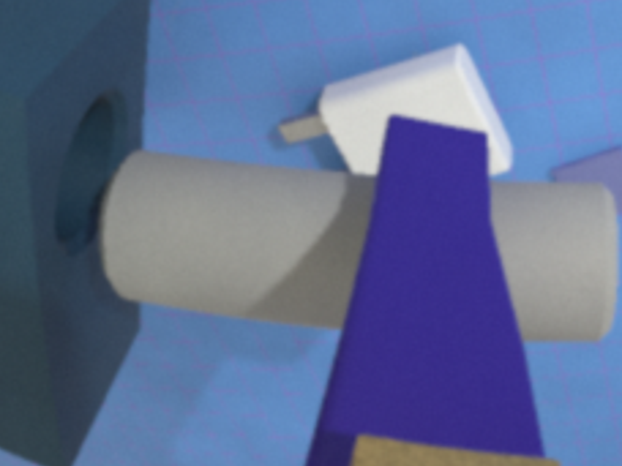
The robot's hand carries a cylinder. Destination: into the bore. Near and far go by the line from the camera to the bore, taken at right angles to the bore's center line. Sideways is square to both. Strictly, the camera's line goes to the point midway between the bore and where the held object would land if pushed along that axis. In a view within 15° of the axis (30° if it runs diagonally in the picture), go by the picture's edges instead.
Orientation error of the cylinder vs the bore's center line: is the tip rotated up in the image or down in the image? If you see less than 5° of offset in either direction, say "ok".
Down
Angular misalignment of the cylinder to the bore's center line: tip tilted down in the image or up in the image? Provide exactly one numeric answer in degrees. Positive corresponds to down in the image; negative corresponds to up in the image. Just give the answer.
9
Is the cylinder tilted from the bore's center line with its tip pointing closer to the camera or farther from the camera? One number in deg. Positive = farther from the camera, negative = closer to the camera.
9
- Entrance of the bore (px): (93, 173)
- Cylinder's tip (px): (128, 223)
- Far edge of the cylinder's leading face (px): (152, 228)
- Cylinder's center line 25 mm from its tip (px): (267, 243)
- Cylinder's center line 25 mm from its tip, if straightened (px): (267, 265)
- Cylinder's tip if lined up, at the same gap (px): (137, 187)
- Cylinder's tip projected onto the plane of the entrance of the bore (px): (84, 208)
